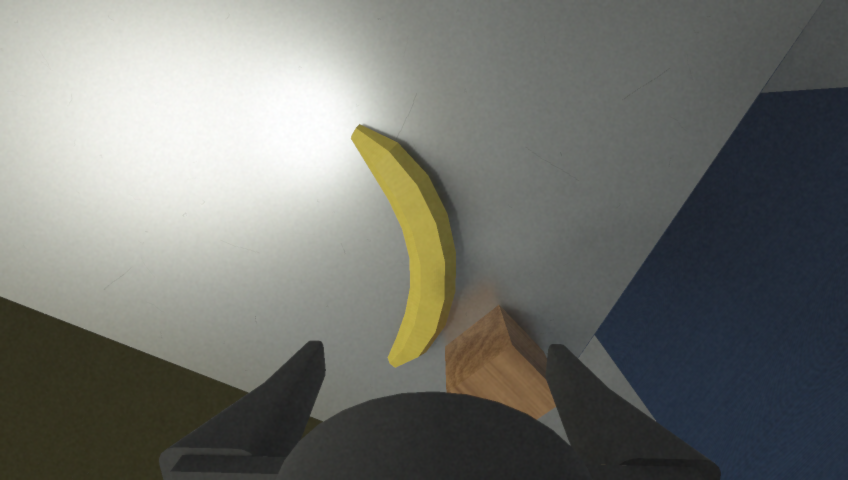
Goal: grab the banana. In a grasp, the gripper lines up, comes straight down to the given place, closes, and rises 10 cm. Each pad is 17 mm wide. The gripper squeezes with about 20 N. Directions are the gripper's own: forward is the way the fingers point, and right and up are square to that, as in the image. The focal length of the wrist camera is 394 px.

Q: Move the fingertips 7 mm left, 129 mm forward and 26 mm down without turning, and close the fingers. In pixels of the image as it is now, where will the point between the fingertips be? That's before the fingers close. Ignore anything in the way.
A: [426, 287]

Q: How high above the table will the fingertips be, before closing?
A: 9 mm

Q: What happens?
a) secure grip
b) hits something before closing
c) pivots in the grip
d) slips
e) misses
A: a

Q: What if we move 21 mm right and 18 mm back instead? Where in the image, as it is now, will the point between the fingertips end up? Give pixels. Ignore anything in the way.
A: [492, 390]

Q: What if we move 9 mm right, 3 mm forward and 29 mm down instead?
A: [455, 412]

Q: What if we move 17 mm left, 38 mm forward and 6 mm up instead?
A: [402, 303]

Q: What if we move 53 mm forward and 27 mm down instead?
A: [434, 344]
